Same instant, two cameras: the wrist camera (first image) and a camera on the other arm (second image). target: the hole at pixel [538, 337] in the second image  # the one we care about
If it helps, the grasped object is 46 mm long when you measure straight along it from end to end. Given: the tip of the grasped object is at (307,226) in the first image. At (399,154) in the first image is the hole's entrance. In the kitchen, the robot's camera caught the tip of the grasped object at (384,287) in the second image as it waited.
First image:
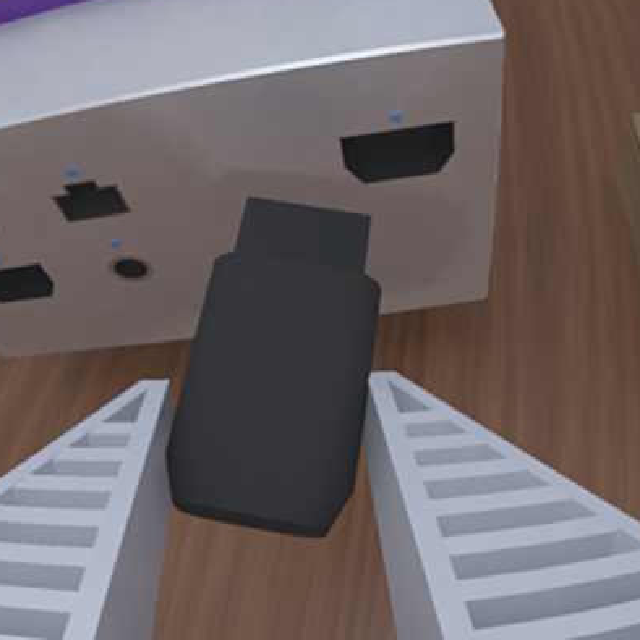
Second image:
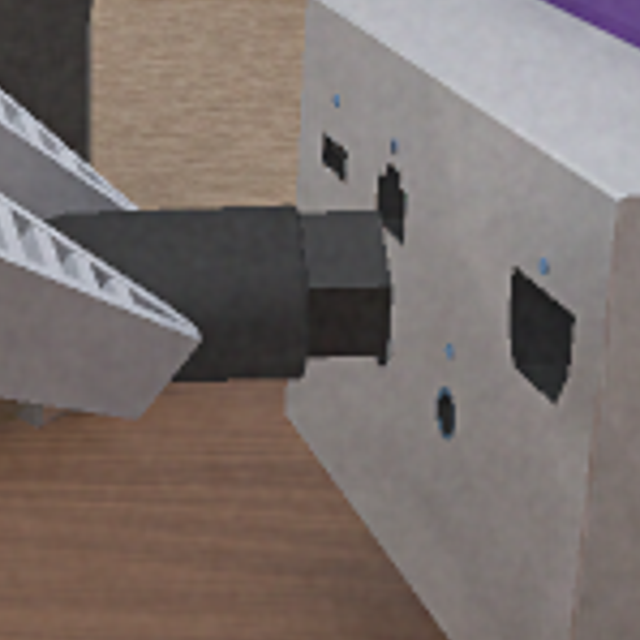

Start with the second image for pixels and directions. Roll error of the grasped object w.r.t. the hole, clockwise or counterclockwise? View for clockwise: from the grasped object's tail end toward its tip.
Clockwise

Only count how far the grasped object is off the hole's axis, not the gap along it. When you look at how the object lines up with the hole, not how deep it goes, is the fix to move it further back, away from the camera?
No

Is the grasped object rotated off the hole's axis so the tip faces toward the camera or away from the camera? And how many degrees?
Toward, 13°

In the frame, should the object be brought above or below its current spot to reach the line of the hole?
Below
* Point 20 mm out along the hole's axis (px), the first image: (418,249)
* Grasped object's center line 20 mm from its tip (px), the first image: (285,342)
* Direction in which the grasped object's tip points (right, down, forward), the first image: [0.19, -0.83, 0.53]
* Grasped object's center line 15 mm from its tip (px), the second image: (263,291)
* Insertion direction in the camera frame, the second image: [0.99, -0.06, 0.12]
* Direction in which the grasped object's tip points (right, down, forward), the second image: [0.99, -0.02, -0.11]
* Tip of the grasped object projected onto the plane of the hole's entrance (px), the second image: (490,282)
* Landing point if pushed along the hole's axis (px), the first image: (302,162)
